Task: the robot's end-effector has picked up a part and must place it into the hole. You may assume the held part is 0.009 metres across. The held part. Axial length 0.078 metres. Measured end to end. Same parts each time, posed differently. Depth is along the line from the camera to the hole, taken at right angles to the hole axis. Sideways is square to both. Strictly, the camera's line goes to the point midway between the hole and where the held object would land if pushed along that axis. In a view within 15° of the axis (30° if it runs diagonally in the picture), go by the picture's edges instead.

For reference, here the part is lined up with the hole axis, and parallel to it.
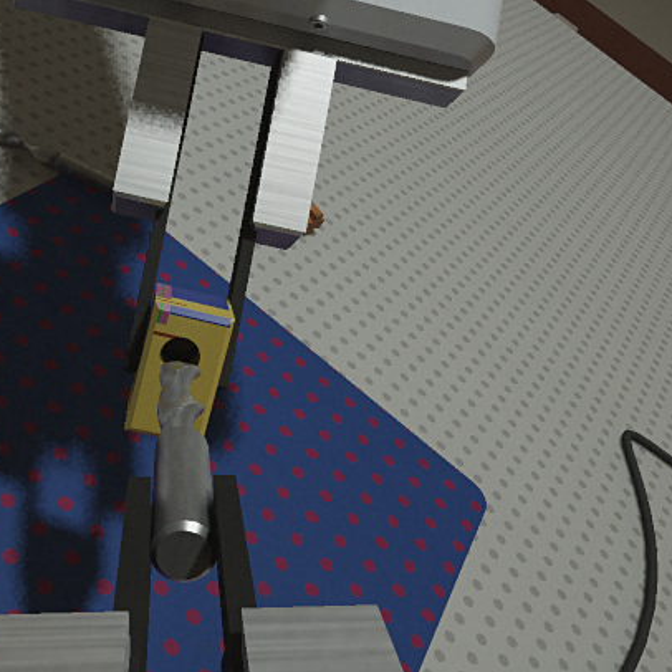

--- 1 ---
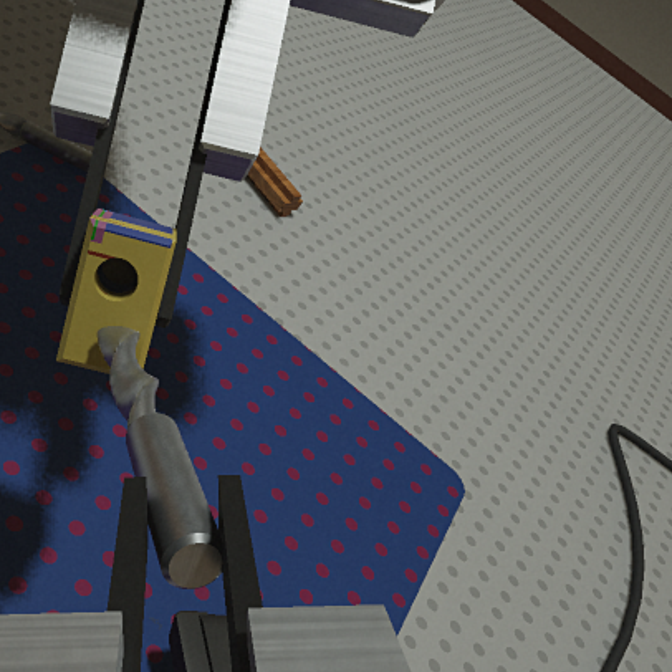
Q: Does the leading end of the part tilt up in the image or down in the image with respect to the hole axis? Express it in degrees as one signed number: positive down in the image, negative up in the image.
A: -9.3

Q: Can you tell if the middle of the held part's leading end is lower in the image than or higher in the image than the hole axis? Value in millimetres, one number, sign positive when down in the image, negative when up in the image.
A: +11.5

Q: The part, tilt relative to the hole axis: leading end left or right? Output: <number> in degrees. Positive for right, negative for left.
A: -10.8

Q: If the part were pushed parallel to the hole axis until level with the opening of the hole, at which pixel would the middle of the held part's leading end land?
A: (118, 333)

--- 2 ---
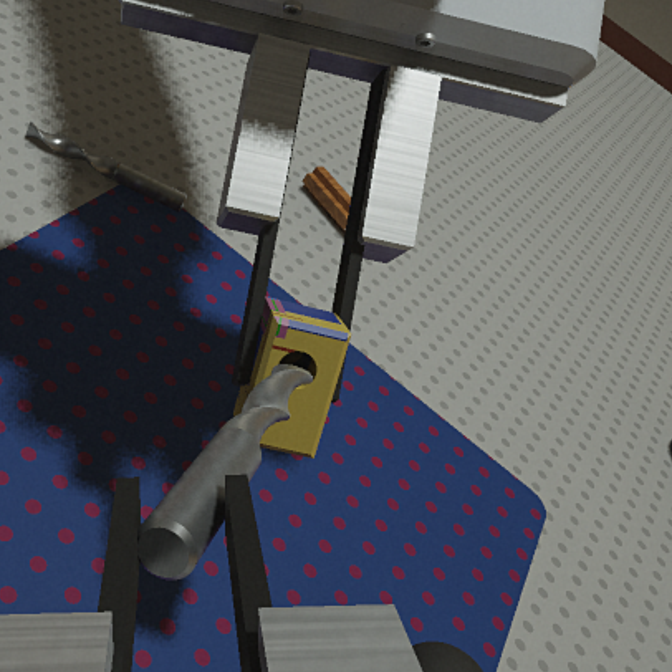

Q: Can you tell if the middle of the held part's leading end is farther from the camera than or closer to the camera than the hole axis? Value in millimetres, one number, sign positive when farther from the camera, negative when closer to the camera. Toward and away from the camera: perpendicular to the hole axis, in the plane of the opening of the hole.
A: -4.9

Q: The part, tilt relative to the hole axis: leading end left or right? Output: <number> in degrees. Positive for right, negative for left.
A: +18.2

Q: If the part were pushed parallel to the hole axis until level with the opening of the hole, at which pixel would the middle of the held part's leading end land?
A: (283, 353)

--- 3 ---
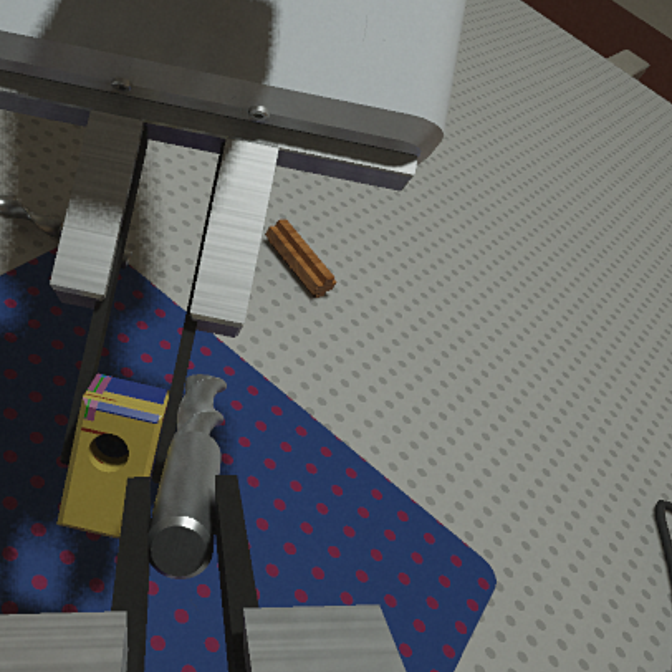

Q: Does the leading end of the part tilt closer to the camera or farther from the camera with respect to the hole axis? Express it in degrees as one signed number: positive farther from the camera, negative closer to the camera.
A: 0.0

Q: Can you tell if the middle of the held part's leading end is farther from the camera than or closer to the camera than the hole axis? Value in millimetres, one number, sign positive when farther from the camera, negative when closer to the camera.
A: -23.1

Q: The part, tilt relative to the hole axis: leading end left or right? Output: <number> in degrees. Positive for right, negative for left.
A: 0.0

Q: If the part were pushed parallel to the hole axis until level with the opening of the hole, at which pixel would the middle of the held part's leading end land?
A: (206, 380)

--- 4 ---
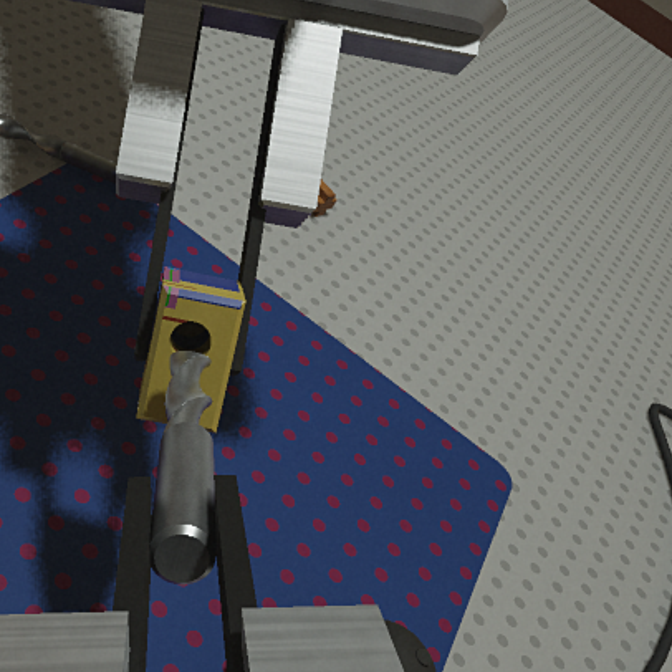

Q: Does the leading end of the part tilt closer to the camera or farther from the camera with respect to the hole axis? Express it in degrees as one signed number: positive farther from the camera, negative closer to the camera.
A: -1.5

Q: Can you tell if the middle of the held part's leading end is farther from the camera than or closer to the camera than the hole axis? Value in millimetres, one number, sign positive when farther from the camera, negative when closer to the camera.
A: +2.4

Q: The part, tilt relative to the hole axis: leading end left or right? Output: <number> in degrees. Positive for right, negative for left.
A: +1.3

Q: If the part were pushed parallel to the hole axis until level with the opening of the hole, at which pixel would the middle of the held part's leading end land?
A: (190, 352)

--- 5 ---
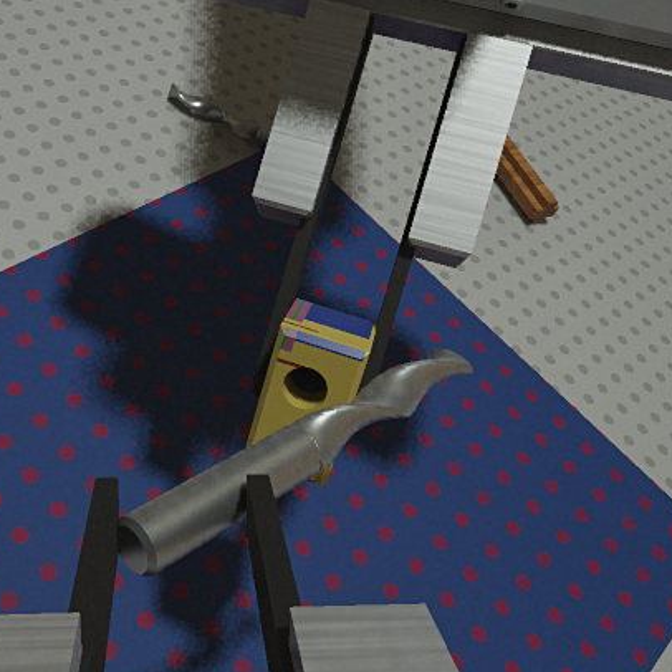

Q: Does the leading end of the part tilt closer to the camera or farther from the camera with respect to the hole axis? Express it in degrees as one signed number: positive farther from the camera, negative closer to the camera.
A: -11.4

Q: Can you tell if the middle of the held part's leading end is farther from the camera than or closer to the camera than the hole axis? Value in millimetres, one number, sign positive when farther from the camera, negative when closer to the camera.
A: -13.1

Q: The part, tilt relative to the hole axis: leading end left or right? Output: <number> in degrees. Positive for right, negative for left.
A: +30.7

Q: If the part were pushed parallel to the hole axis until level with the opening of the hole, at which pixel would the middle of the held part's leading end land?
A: (452, 357)

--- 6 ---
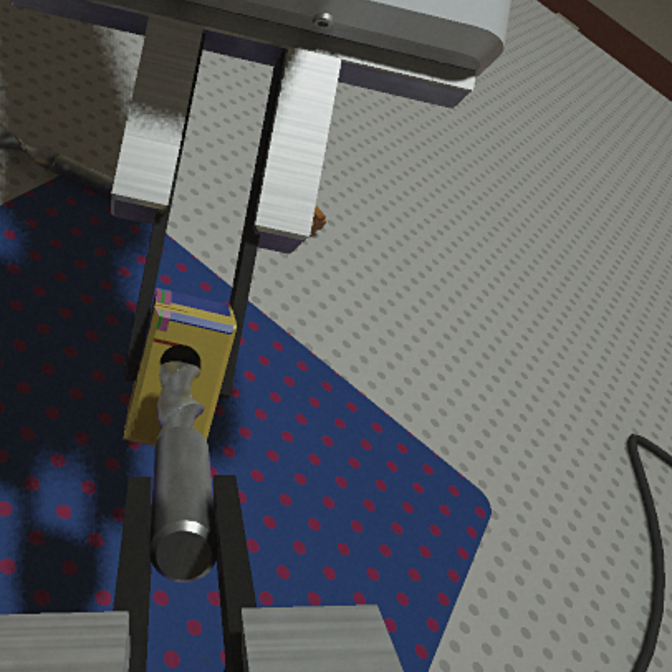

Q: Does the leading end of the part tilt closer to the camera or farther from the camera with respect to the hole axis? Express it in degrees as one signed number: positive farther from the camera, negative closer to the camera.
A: 0.0

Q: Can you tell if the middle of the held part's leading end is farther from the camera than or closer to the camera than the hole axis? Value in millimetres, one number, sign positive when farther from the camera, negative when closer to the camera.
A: 0.0

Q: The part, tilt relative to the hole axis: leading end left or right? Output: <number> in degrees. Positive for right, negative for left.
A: 0.0

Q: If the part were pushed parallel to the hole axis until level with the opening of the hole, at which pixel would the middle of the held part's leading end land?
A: (180, 364)

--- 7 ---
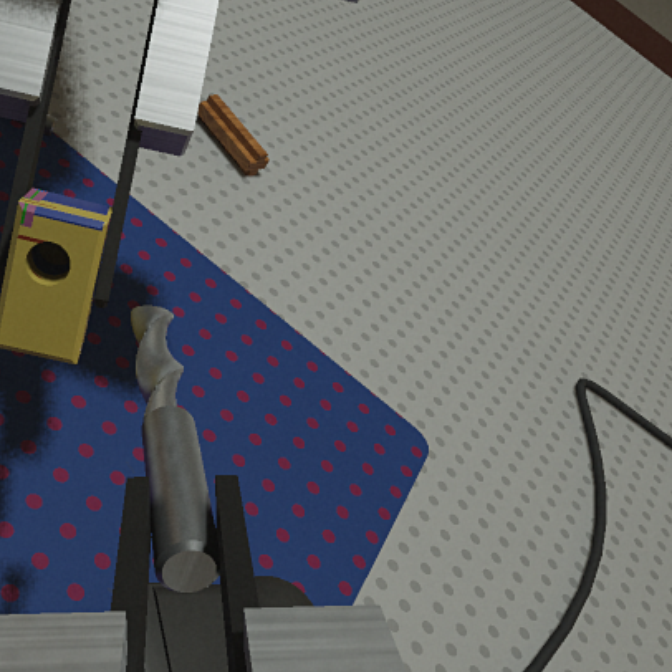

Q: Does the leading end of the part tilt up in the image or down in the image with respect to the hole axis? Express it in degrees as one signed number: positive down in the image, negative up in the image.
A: -9.8

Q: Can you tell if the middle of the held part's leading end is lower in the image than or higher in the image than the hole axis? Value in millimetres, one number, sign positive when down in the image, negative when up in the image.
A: +10.9

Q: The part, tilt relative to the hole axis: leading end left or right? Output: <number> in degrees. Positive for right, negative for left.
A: -4.0

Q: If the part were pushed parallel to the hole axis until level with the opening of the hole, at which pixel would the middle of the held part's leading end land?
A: (151, 313)
